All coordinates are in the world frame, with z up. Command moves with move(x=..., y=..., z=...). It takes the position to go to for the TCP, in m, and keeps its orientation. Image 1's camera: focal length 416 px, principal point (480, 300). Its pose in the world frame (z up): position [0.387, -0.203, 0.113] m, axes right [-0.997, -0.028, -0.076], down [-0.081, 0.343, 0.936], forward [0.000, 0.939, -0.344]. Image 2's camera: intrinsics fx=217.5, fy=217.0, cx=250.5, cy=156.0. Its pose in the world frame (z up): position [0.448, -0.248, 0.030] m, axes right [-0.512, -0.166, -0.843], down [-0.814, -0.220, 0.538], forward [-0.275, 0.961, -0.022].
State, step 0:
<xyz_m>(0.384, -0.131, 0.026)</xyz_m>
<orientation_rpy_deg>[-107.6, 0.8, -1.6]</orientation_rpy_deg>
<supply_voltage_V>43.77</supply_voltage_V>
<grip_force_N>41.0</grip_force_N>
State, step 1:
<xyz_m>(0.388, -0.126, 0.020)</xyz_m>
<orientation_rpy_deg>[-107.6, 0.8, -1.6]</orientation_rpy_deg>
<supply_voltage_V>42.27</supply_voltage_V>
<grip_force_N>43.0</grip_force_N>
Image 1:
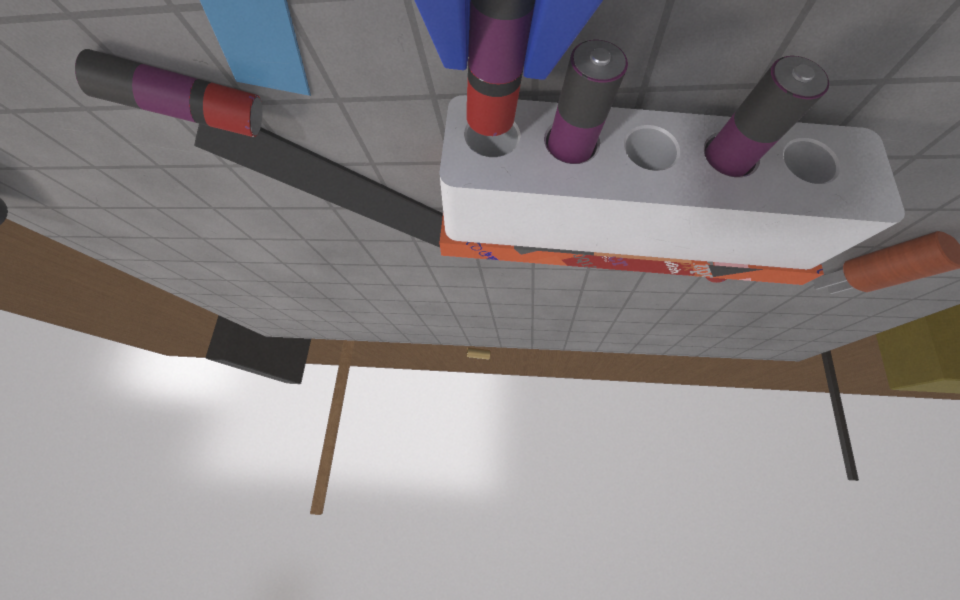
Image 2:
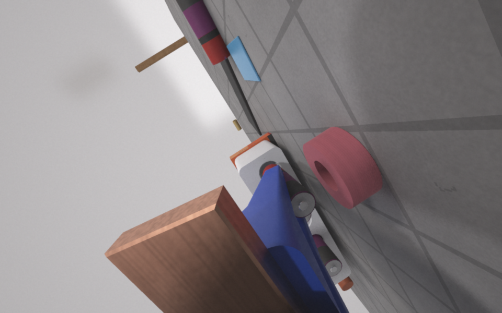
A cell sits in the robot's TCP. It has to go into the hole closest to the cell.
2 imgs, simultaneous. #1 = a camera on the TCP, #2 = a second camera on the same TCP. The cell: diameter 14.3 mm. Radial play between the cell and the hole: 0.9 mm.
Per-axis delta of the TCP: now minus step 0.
(0.004, 0.005, -0.006)

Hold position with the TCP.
move(x=0.388, y=-0.126, z=0.020)
